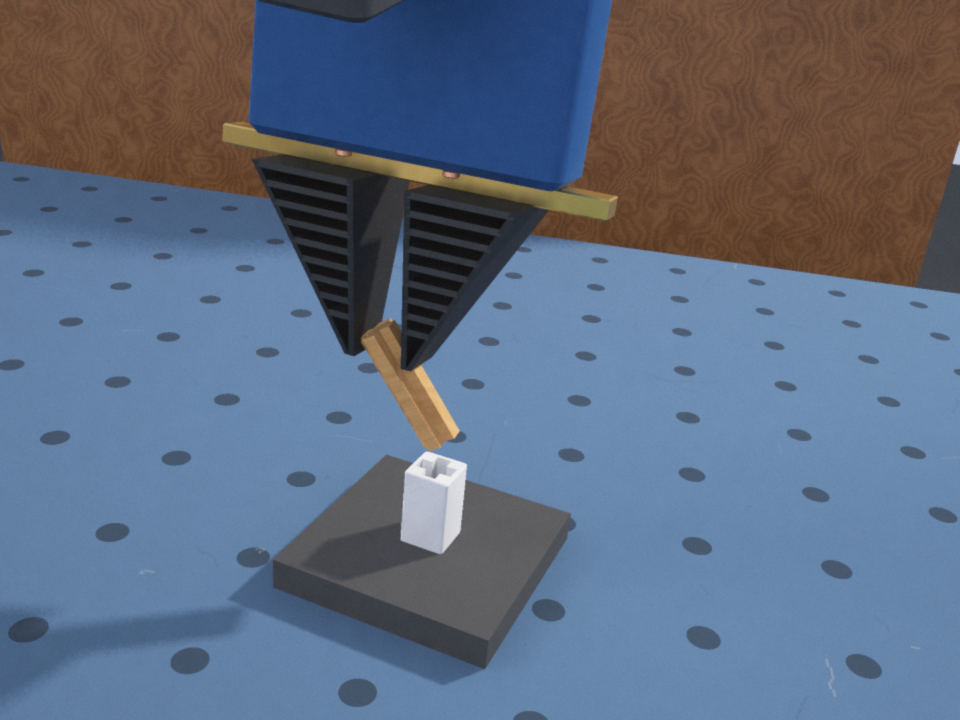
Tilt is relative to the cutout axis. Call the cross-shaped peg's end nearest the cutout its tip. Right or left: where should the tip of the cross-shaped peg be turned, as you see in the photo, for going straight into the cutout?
left
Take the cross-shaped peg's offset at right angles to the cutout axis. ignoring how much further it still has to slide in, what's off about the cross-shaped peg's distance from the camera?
it's too close
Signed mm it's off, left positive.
-1 mm
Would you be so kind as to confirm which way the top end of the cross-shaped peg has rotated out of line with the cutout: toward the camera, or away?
Away
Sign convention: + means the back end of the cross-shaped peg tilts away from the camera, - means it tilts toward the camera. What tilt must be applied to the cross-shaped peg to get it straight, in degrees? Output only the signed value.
-6.7
